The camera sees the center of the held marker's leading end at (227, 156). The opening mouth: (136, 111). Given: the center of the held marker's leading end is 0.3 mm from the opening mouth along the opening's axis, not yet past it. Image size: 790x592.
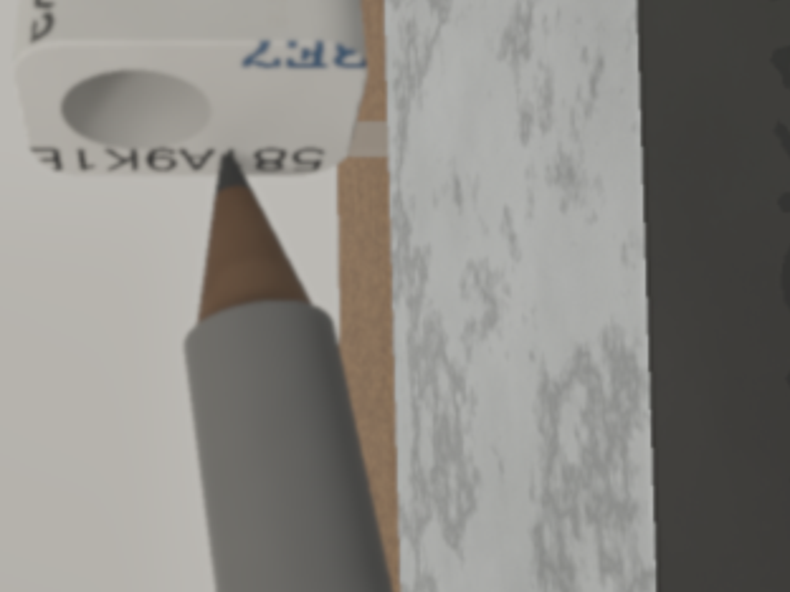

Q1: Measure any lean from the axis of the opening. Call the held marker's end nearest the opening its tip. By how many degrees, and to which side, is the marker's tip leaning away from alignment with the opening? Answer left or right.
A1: 7 degrees, left

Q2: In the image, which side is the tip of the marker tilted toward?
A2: Left

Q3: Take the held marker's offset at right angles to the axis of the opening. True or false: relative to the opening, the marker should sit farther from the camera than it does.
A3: False

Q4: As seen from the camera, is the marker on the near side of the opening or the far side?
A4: far

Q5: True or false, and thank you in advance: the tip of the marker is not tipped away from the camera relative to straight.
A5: False

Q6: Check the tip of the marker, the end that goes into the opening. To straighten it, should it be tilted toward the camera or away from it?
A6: Toward the camera

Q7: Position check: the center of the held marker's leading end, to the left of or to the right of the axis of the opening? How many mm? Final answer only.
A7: right, 9.6 mm

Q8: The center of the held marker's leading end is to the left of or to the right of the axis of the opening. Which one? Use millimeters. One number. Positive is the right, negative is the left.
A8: 9.6
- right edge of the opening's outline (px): (211, 112)
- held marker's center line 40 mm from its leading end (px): (293, 534)
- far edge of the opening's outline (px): (138, 149)
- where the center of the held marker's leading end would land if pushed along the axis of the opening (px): (227, 154)
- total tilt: 8°
